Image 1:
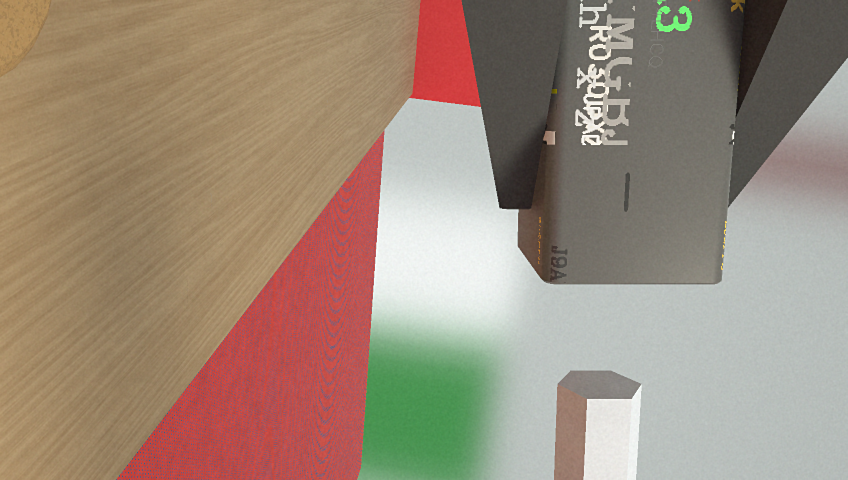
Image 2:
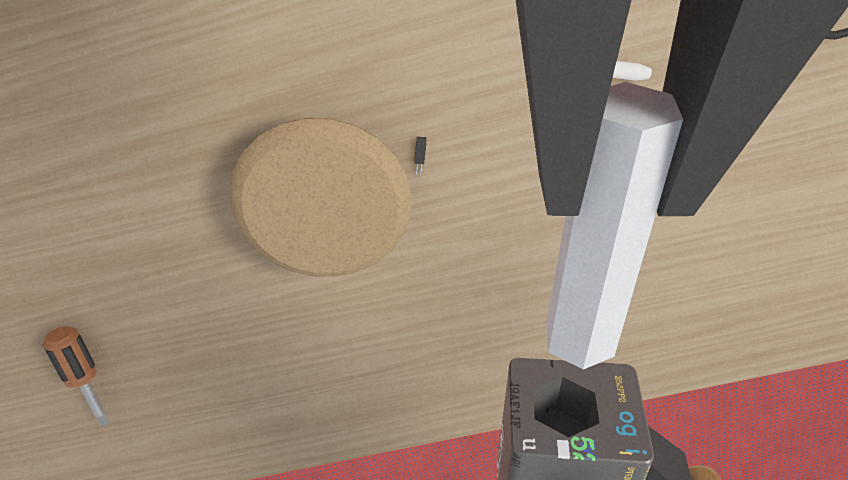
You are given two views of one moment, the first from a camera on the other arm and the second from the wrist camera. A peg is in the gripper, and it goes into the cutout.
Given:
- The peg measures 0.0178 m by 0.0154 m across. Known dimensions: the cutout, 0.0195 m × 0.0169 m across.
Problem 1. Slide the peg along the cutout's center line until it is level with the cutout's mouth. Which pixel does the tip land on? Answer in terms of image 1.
(605, 259)

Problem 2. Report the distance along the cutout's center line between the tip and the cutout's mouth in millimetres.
26.9 mm

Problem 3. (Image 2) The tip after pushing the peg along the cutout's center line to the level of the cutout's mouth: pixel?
(564, 407)

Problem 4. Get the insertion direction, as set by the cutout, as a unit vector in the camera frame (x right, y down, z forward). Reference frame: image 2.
[0.00, 0.76, 0.65]

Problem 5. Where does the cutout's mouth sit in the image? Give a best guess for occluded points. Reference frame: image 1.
(604, 259)

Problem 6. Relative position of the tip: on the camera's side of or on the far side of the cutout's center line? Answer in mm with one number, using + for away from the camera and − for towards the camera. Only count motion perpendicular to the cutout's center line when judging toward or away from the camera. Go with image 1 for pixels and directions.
0.4

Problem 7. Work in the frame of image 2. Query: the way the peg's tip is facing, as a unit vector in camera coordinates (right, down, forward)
[0.00, 0.76, 0.65]

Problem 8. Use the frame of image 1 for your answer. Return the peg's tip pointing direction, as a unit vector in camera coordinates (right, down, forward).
[0.00, -0.98, -0.18]

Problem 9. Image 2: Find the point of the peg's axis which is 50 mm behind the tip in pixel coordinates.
(619, 167)

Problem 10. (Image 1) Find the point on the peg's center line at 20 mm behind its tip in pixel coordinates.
(595, 471)

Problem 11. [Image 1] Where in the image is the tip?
(599, 383)

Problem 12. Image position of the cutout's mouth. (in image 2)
(565, 405)

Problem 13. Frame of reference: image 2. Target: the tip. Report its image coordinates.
(579, 340)

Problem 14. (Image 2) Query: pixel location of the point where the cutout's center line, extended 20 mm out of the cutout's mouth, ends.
(576, 357)

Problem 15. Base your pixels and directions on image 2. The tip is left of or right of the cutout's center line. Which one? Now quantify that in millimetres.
Left, 0.2 mm
